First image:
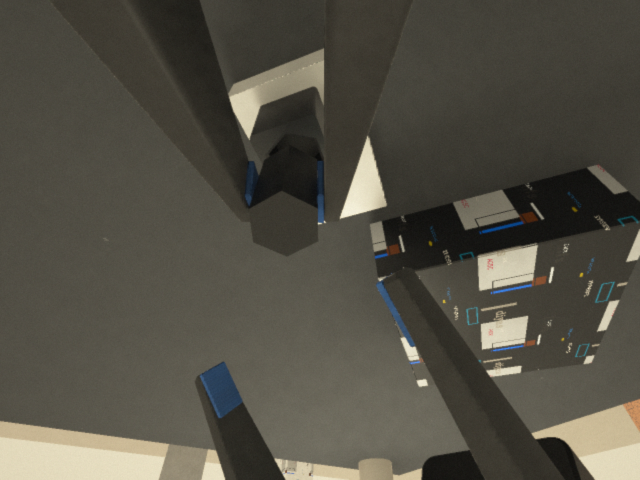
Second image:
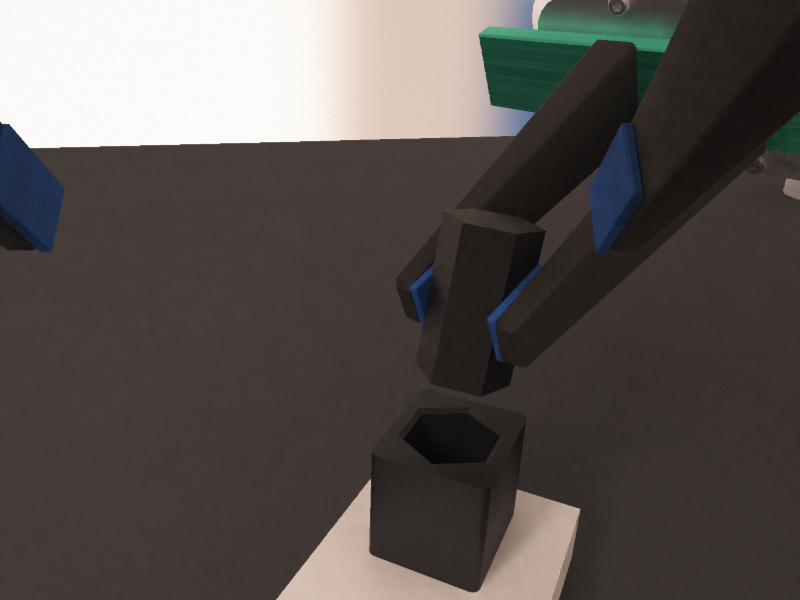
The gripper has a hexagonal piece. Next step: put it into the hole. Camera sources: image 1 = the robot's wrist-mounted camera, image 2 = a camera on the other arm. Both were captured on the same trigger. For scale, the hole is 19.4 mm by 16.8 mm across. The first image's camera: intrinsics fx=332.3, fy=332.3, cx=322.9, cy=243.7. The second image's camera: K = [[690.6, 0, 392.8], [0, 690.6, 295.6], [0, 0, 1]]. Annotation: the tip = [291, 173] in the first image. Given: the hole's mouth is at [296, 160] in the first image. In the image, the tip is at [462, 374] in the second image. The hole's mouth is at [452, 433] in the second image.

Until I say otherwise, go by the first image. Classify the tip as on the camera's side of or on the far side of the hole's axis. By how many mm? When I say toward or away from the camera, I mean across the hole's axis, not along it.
2 mm to the camera's side
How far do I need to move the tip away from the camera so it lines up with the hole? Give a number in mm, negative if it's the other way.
2
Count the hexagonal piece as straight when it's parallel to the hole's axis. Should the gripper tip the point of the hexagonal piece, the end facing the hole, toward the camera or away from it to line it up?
Toward the camera
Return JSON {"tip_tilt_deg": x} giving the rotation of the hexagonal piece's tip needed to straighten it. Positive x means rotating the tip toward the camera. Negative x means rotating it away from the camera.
{"tip_tilt_deg": 9.0}
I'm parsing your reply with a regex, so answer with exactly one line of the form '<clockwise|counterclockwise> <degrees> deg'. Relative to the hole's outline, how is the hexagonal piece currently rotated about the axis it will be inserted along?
clockwise 19.4 deg
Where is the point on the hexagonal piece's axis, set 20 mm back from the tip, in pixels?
[287, 204]
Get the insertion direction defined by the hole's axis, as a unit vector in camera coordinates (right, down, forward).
[0.00, -0.70, 0.71]
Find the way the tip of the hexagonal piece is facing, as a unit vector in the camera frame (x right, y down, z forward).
[-0.02, -0.58, 0.81]
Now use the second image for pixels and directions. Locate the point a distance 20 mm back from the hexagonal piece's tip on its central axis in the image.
[482, 275]
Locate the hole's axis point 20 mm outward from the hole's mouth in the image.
[459, 343]
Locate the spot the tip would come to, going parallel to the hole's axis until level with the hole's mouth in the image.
[457, 427]
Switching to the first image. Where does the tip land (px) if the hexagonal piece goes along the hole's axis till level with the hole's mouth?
[293, 153]
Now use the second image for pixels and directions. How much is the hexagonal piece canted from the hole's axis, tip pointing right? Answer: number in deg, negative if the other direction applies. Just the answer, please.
-6.4
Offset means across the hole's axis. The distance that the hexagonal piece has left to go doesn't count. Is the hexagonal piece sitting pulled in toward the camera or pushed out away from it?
Pushed out away from the camera, 2 mm.
